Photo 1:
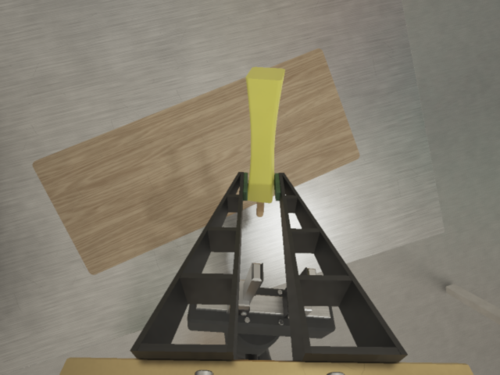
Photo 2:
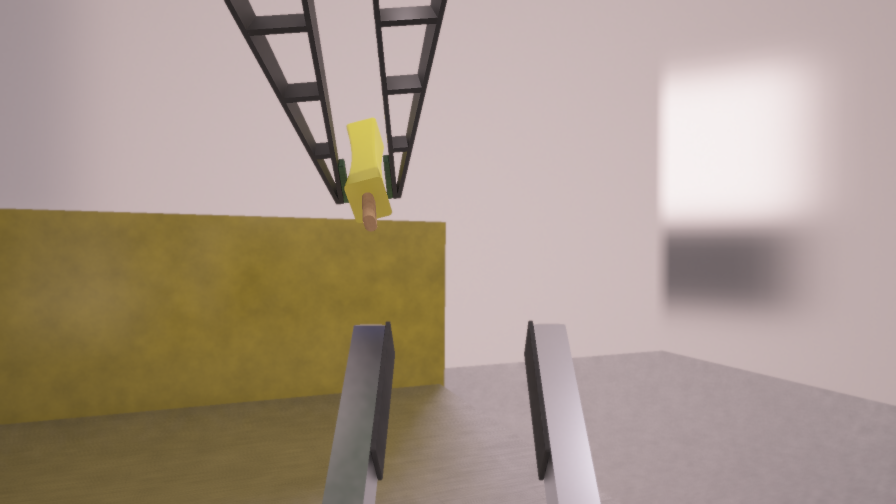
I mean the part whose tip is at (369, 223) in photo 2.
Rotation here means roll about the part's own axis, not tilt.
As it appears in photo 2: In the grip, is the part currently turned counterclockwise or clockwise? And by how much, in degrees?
Counterclockwise, 10 degrees
